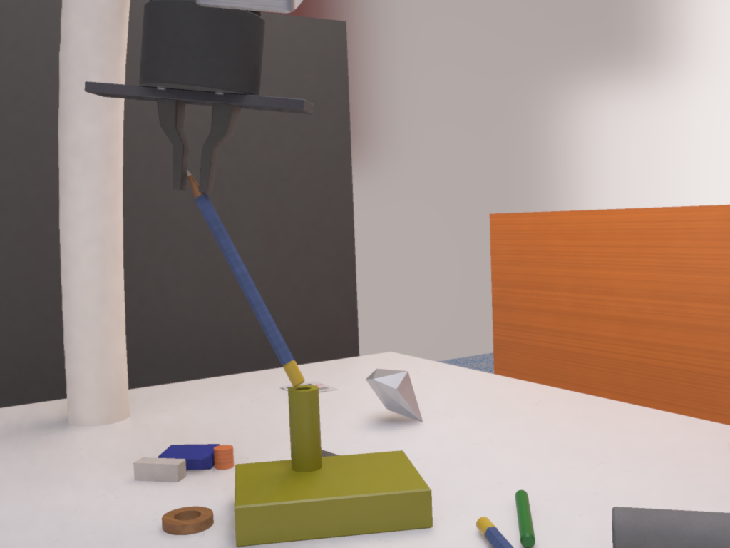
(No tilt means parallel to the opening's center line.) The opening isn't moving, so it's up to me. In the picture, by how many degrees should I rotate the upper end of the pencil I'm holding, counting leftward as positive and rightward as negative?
-25°

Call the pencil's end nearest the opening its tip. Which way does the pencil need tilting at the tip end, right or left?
Left

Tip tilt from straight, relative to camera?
9° toward the camera.

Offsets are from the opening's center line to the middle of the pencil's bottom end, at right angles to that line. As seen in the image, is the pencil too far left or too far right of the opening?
Too far left

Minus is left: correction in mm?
2.0 mm
